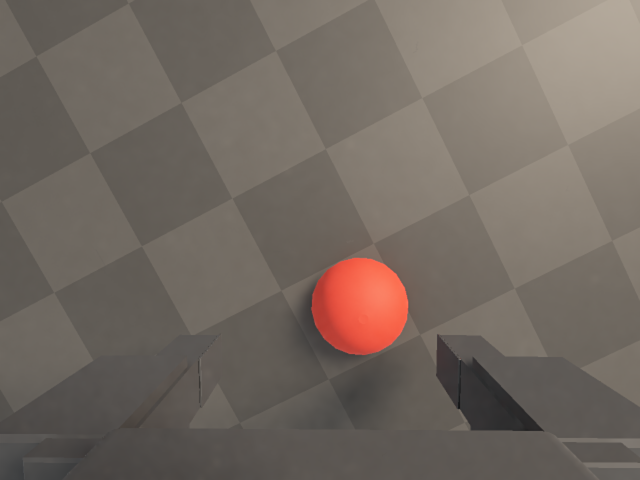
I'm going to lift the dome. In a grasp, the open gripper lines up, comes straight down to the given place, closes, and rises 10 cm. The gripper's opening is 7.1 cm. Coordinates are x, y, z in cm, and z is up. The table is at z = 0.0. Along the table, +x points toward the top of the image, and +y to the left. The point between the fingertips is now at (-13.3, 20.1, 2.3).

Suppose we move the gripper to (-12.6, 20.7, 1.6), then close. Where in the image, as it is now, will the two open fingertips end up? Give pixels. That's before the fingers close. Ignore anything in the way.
(208, 328) and (412, 328)

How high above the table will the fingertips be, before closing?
1.6 cm

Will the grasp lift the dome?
No.

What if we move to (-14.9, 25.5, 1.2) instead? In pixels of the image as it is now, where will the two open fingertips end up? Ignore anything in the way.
(82, 384) and (275, 385)
